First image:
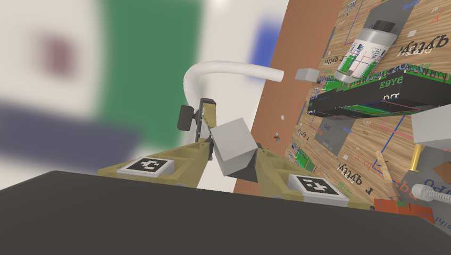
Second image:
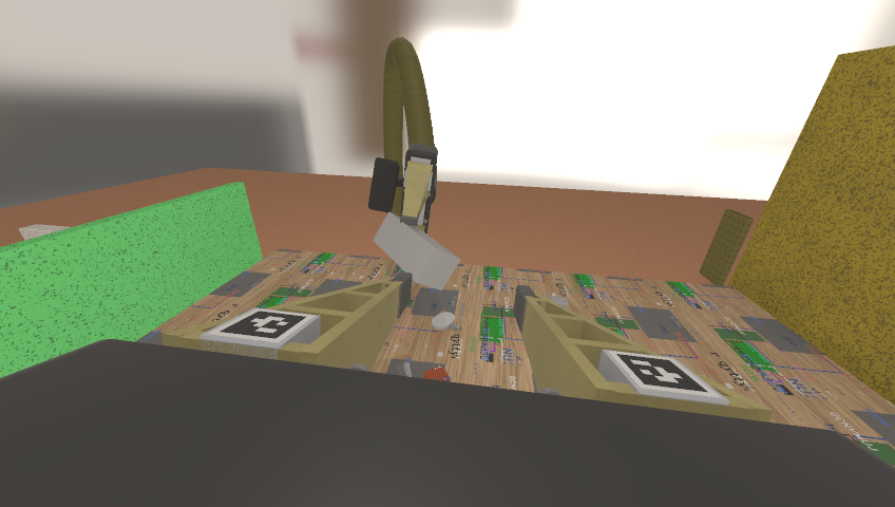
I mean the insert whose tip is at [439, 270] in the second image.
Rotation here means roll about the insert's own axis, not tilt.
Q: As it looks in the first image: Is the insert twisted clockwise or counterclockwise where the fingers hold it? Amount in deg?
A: Counterclockwise, 30°

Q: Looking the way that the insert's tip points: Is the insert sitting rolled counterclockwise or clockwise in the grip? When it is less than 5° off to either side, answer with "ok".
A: Counterclockwise

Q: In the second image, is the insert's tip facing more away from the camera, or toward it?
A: Toward

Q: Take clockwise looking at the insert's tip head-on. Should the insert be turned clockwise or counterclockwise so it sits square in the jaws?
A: Counterclockwise

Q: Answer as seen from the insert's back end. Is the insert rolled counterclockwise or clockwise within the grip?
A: Counterclockwise
